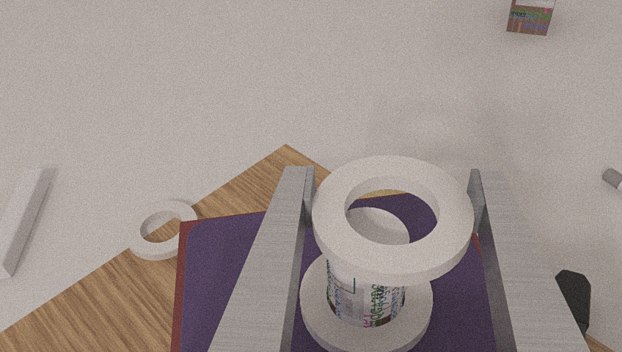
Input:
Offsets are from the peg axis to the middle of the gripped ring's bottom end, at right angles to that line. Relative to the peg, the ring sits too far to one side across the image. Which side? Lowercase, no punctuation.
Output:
right
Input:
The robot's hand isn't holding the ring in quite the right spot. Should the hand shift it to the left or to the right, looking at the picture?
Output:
It should shift it to the left.
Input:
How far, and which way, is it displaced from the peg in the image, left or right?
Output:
6.5 mm right
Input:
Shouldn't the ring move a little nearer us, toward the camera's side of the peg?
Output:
No
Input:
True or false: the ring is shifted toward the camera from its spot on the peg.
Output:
True
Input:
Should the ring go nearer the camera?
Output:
No
